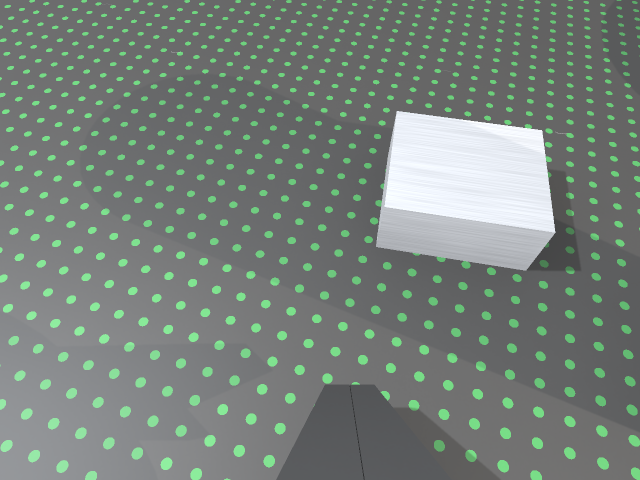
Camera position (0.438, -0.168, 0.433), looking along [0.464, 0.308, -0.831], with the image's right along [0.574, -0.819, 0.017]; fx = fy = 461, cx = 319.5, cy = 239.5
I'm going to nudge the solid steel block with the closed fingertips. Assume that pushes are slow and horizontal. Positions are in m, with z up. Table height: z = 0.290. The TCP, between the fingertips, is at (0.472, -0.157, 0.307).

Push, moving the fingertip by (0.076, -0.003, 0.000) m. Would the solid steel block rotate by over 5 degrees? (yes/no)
yes
